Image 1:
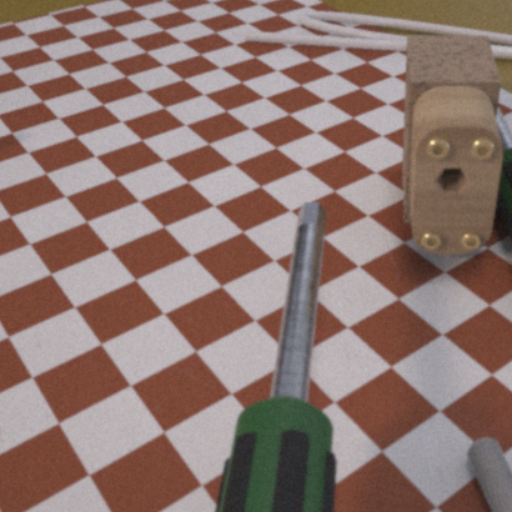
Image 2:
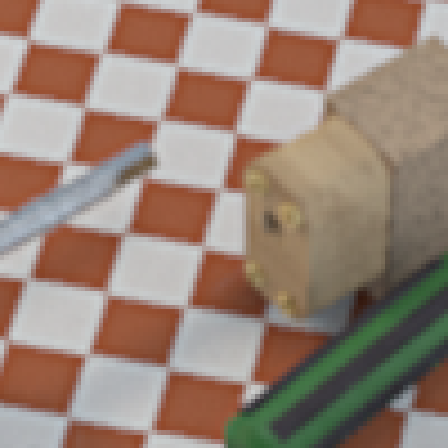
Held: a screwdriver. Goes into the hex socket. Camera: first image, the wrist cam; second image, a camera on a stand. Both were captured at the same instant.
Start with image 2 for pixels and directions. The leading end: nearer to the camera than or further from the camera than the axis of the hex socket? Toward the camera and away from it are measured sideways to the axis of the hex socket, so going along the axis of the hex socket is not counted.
Further
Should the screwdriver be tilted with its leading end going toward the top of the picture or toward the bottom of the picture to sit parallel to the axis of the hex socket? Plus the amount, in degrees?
0°
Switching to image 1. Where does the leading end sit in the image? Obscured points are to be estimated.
(312, 211)
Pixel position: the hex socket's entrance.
(452, 181)
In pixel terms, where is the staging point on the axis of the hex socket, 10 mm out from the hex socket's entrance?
(455, 204)
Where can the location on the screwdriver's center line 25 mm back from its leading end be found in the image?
(304, 274)
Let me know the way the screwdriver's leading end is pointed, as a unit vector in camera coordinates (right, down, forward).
[0.01, -0.67, 0.74]
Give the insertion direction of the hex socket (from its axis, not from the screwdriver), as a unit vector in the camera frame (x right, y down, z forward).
[0.01, -0.67, 0.74]
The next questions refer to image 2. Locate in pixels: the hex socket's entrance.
(272, 227)
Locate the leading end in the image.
(150, 155)
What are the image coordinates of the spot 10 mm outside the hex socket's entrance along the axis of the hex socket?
(235, 249)
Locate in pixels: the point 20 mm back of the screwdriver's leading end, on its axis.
(75, 197)
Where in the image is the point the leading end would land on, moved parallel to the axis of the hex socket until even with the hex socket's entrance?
(167, 145)
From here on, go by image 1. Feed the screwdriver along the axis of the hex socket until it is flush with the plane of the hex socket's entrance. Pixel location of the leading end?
(314, 200)
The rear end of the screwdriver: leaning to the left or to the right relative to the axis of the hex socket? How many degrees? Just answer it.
0°
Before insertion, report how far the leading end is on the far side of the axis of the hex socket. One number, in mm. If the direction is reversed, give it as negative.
+6
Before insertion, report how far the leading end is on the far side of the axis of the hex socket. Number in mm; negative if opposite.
+6
